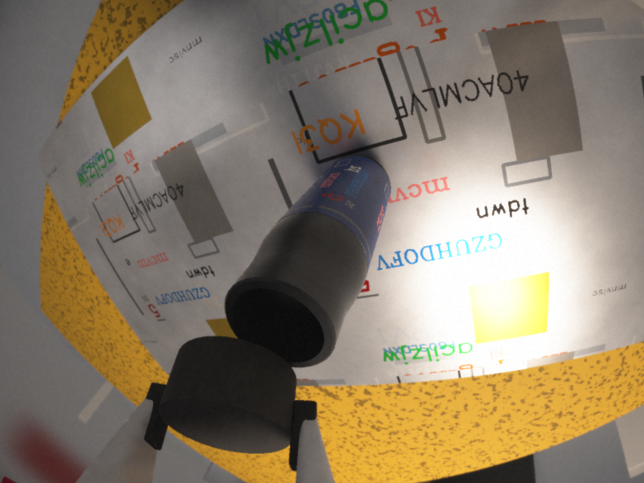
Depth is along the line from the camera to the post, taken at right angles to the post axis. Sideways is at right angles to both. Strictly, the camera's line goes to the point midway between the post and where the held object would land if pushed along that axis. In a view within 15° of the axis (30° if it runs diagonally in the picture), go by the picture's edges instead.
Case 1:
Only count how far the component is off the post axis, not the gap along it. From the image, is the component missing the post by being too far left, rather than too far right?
Yes
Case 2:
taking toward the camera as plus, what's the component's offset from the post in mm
-22 mm
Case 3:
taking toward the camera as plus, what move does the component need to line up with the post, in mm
+22 mm
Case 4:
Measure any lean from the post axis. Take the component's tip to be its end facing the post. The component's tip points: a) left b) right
a
